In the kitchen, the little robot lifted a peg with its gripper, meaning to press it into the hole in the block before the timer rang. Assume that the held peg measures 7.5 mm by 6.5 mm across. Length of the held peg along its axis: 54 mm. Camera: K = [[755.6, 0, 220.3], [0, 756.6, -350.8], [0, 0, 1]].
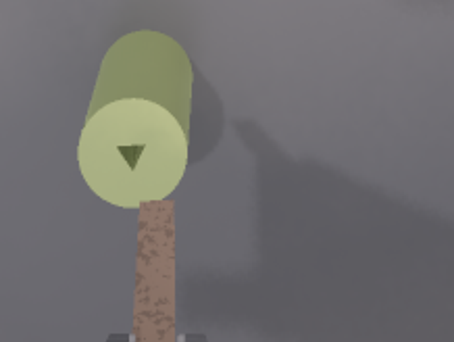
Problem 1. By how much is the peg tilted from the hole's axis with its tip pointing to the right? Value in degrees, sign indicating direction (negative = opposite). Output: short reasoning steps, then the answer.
Tip at (157, 210)
20 mm back along its center line: (155, 287)
If it were straight, that would be at (148, 287)
The difference has a component of 6.8 px to the right
At about 5.19 px/mm, that's 6.8 / 5.19 = 1.3 mm
Its back end leans asin(1.3 / 20) = 4° that way, so its tip points to the left
Final answer: -4
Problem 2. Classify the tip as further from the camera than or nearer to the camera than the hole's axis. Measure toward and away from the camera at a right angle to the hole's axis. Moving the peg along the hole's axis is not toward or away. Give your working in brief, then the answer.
Tip at (157, 210), hole at (131, 154)
Gap along the axis ≈ 35.1 mm
Pushed straight in, it lands at (168, 112)
Its miss has a component of 46.7 px nearer to the camera
Scale that way ≈ 3.77 px/mm
Offset = 46.7 / 3.77 = 12.4 mm
Final answer: nearer
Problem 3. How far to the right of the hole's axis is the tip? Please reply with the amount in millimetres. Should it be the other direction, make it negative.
8.0
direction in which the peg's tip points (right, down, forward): [-0.07, 0.00, 1.00]
